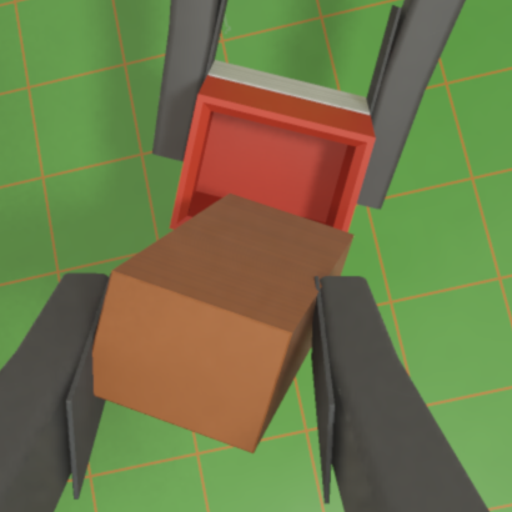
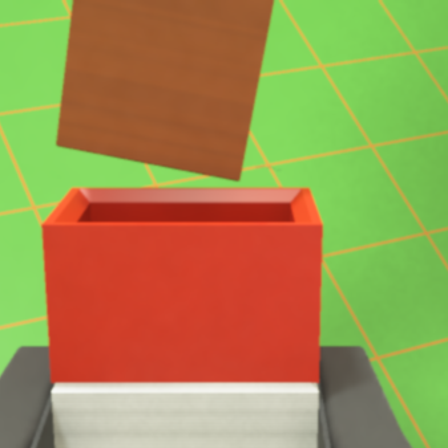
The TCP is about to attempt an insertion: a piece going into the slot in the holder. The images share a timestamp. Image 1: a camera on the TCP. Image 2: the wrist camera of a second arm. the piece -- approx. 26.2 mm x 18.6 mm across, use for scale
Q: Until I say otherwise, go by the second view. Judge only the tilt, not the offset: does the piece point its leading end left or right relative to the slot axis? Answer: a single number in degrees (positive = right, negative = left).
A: -10

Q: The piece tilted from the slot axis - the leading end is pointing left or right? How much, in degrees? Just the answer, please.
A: 10 deg left

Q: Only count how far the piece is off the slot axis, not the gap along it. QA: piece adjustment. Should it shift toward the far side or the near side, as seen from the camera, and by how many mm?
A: Near side, 12.9 mm

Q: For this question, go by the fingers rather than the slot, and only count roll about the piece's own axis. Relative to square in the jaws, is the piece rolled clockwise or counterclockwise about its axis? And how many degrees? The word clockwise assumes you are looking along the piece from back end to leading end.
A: 16 deg clockwise

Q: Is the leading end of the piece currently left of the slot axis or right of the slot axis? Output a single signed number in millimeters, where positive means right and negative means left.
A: -4.4

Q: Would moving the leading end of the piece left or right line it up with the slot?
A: Right

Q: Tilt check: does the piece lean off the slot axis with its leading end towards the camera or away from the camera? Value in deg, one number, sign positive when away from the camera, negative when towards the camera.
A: 6

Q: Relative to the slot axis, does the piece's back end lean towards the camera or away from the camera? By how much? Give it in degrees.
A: 6 deg towards

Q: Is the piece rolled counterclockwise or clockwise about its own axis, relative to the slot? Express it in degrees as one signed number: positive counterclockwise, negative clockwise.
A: -2
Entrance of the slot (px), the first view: (269, 184)
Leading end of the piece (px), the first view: (278, 257)
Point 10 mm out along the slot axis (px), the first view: (268, 198)
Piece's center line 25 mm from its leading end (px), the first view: (252, 285)
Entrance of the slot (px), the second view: (186, 204)
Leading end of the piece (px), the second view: (155, 150)
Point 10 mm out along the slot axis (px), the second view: (185, 131)
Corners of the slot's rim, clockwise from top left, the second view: (89, 190), (290, 190), (298, 220), (68, 220)
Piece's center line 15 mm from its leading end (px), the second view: (171, 46)
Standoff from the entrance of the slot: 5.8 mm
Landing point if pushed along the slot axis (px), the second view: (156, 189)
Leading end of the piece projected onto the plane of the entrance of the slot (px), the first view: (279, 247)

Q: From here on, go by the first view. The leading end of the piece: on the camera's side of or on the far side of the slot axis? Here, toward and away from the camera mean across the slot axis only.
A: Far side

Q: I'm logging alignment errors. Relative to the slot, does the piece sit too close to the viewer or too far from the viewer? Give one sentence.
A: It sits too far from the viewer.

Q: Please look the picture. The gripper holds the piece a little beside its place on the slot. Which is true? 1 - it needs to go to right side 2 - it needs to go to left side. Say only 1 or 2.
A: 2

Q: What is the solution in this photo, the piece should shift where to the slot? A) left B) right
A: A
